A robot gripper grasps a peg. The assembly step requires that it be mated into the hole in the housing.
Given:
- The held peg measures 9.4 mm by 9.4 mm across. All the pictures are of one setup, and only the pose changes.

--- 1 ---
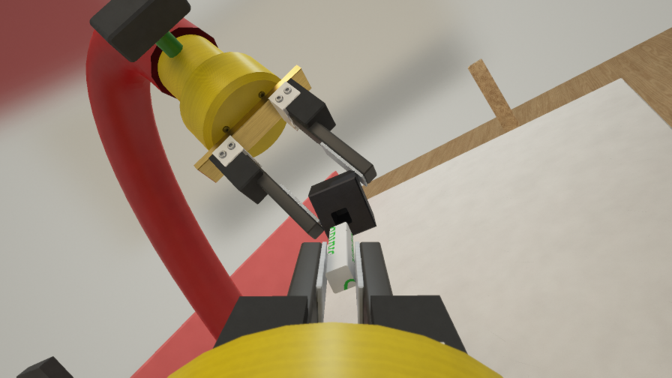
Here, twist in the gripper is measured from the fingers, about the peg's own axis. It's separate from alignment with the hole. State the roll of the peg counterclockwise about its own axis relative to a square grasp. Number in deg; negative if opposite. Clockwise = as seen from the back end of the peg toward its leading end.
22
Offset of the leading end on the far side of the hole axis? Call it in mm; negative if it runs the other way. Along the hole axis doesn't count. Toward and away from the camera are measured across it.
-0.1
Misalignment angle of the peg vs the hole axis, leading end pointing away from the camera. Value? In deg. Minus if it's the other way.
0
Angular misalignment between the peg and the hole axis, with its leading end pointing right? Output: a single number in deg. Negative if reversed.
0
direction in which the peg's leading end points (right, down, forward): [0.02, -0.24, 0.97]

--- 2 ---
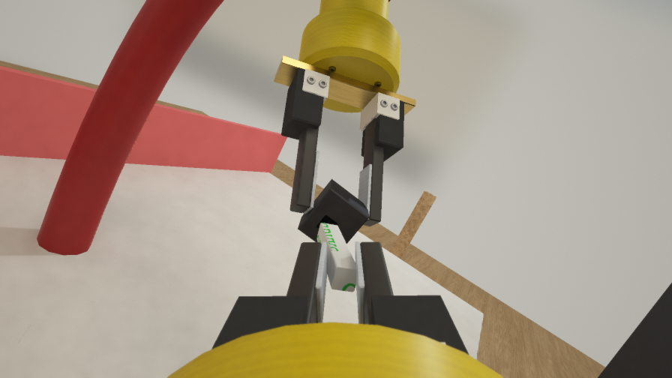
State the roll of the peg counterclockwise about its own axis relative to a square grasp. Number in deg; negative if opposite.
-15
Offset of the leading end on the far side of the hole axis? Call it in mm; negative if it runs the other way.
-7.0
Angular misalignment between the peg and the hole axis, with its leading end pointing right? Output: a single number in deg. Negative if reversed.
-10
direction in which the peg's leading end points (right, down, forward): [-0.16, -0.25, 0.95]

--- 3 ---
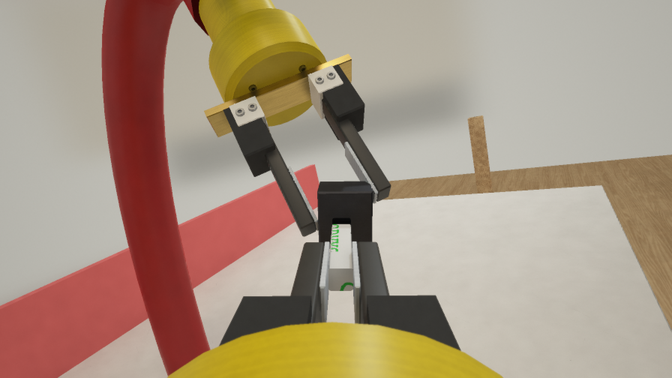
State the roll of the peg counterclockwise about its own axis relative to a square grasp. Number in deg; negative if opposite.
0
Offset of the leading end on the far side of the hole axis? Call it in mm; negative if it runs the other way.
0.0
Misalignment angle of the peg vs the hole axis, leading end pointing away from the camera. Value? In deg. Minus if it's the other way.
0
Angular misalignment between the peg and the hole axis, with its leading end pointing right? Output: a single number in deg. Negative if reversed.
0
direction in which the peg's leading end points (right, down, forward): [0.02, -0.25, 0.97]
